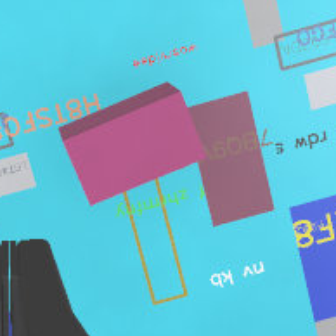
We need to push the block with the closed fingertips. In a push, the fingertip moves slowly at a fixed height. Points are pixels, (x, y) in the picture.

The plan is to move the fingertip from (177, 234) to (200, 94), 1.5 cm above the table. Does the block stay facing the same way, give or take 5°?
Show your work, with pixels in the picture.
In the picture, it goes mostly up.
The center of mass is at (129, 142).
The push's line passes right of the center of mass.
Pushing up, right of the center of mass, turns it counterclockwise.
Answer: No.
